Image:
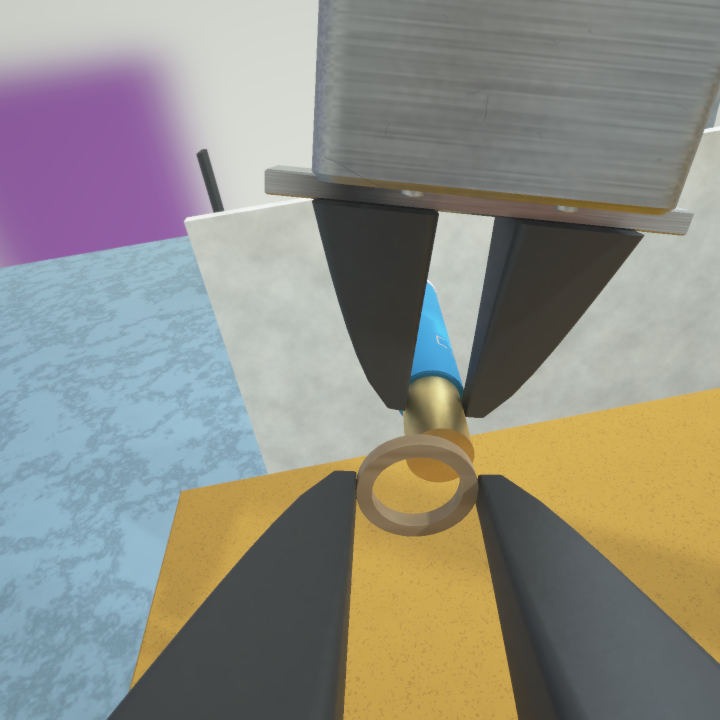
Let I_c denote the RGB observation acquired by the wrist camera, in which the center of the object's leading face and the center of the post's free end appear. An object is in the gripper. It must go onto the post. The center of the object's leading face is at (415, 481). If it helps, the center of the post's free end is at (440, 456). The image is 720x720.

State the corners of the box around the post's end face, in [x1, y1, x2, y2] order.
[405, 428, 474, 482]

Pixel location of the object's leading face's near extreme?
(408, 434)

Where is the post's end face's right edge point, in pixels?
(474, 452)

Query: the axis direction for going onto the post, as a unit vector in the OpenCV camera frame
[0.04, -0.46, 0.88]

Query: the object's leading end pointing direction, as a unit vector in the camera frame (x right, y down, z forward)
[0.00, -0.47, 0.88]

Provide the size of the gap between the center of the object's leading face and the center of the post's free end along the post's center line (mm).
14

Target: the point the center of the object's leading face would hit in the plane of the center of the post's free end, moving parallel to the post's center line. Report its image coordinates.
(412, 447)

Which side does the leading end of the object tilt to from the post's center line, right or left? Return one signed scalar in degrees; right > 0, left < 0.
-2

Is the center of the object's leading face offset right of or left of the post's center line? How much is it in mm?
7 mm left

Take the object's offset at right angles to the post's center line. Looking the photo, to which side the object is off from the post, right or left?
Left

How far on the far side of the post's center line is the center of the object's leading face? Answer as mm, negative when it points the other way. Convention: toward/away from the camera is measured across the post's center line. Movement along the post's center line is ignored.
-4

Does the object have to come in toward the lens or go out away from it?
out

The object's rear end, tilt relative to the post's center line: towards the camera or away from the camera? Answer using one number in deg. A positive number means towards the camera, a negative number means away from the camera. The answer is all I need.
-1
